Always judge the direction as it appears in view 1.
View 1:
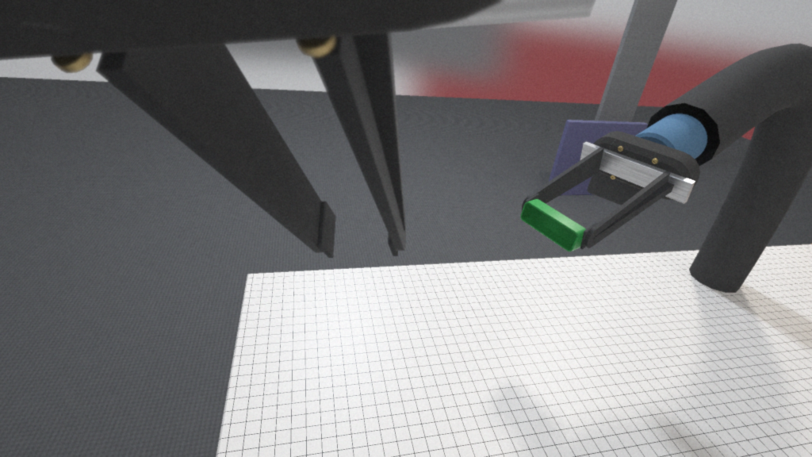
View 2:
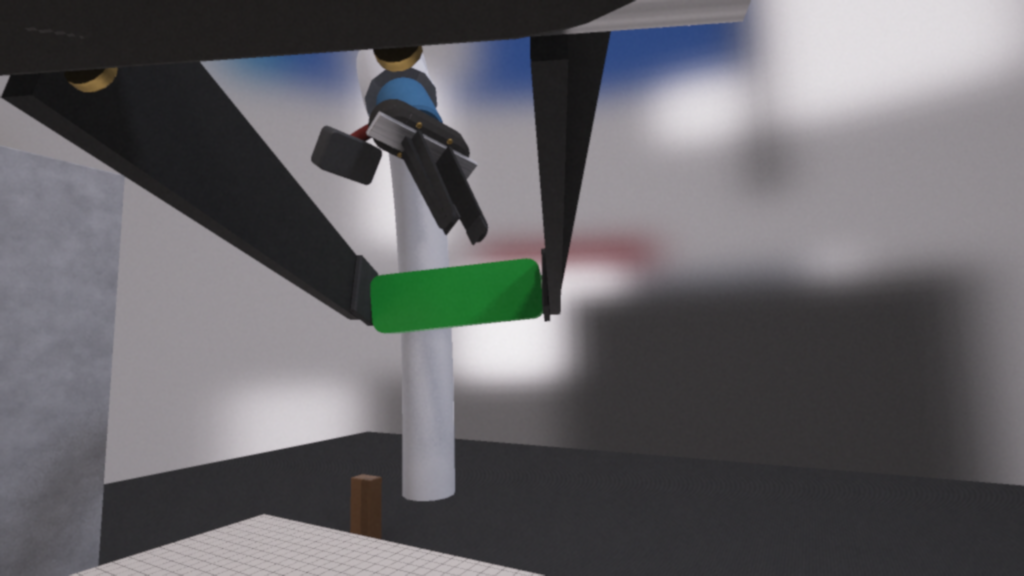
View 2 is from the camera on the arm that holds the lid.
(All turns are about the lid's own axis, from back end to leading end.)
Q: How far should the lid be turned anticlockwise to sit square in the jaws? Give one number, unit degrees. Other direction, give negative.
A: 4

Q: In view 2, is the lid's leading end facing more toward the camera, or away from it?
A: Away

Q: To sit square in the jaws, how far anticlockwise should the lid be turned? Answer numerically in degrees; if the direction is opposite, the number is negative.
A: 4
